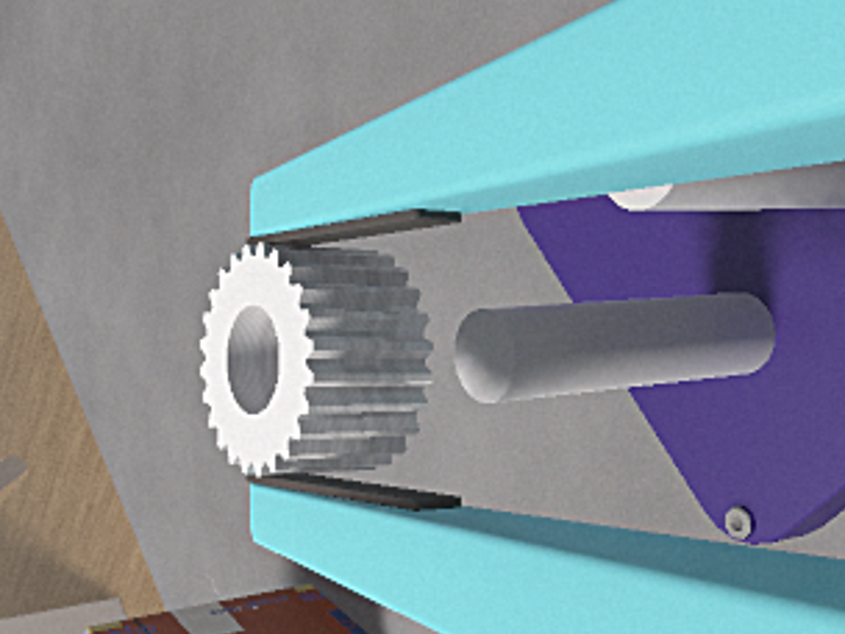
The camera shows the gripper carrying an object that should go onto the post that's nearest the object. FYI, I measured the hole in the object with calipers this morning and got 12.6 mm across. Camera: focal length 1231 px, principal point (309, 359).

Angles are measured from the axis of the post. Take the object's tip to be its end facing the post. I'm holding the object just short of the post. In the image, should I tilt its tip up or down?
Up
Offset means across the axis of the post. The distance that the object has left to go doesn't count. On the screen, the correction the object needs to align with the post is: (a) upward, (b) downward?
(b) downward
